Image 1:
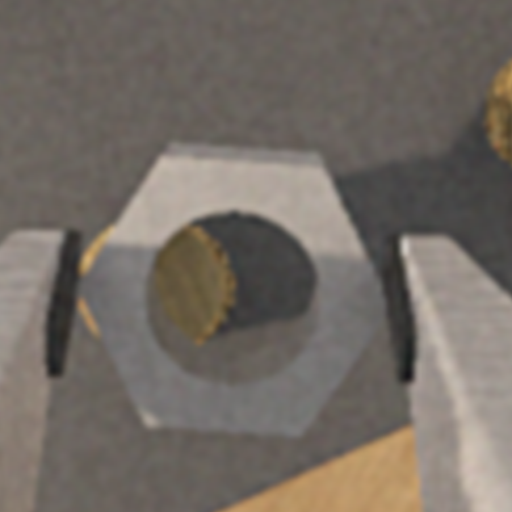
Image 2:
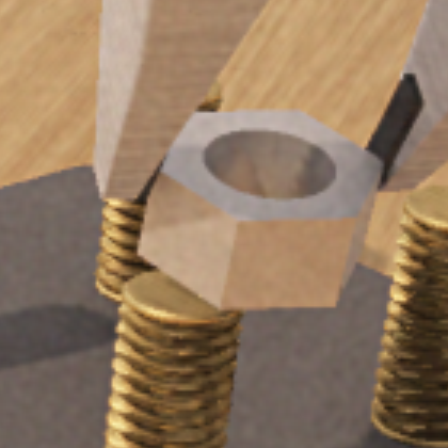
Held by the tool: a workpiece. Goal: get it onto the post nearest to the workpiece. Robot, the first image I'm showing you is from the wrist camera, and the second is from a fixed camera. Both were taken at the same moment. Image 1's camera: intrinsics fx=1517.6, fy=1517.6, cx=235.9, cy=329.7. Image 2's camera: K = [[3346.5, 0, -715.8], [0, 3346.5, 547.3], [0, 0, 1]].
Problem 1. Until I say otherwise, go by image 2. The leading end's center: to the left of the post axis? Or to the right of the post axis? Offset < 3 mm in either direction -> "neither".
Right
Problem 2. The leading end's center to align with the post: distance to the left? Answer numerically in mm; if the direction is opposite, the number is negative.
7.6
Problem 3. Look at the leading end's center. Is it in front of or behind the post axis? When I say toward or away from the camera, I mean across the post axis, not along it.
Behind
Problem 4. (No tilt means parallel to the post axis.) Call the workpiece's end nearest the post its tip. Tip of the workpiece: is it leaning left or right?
Left.
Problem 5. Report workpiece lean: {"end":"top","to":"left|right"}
{"end":"top","to":"right"}
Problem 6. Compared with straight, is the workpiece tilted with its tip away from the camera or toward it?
It's tilted with its tip away from the camera.
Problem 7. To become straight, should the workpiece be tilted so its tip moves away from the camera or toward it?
It should be tilted so its tip moves toward the camera.
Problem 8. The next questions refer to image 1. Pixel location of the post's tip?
[152, 287]
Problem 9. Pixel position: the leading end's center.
[236, 273]
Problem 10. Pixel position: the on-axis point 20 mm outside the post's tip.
[135, 289]
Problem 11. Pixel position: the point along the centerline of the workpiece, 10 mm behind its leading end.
[233, 291]
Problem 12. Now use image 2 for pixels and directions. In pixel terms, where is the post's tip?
[183, 292]
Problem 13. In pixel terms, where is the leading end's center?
[250, 253]
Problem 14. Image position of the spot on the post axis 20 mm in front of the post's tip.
[201, 148]
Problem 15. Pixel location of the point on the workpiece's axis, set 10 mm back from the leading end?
[264, 187]
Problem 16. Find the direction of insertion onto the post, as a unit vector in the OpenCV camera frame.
[0.02, 0.88, 0.48]
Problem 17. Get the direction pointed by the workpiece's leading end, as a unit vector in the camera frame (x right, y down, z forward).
[0.00, 0.78, 0.63]
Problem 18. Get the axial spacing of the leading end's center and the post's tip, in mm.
4.2 mm
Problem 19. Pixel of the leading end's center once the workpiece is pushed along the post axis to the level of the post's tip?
[246, 283]
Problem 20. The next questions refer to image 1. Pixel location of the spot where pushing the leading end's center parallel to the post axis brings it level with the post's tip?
[236, 273]
